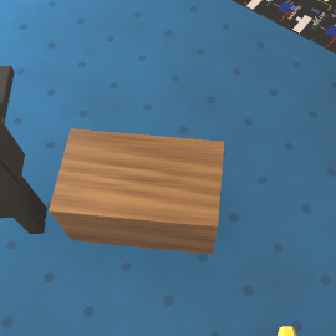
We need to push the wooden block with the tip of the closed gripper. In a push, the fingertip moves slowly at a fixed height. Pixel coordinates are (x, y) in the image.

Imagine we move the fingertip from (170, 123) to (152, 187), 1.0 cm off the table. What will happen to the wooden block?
It slides along with almost no turn.

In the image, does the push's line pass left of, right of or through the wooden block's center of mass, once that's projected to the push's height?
Through it

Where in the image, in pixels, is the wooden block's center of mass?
(144, 193)

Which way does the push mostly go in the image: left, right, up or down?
down
